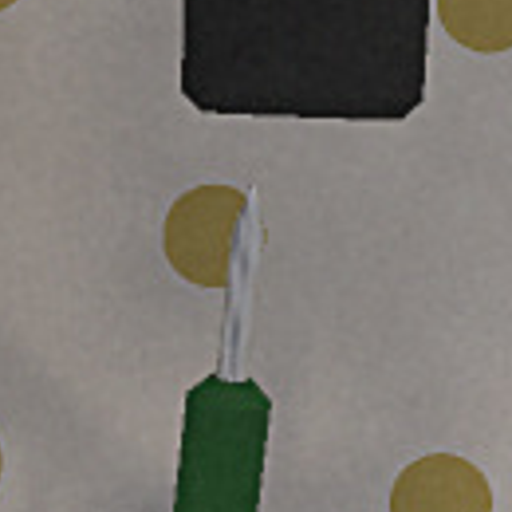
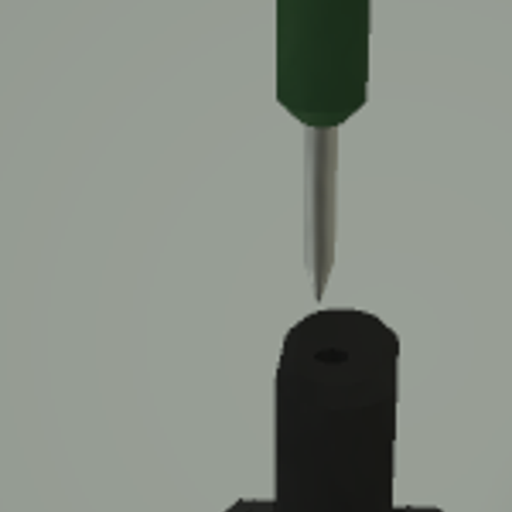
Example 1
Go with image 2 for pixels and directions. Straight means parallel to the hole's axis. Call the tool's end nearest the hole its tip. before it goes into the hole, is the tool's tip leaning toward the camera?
no
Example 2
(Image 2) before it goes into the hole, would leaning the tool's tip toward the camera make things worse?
no
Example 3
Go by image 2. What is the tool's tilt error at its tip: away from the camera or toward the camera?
The tip is off by 4° away from the camera.
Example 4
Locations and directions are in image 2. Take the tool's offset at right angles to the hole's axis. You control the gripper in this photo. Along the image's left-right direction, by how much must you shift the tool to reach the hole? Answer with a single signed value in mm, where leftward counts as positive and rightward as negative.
-1 mm
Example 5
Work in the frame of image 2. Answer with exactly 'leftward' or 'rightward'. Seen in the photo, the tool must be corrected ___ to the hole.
rightward
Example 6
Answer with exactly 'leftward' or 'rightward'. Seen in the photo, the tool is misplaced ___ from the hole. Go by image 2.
leftward
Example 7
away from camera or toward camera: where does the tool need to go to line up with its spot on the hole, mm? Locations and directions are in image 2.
away from camera, 1 mm
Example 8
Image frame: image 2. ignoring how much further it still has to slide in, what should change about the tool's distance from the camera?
make it farther
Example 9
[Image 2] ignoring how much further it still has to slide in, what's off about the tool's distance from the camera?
it's too close
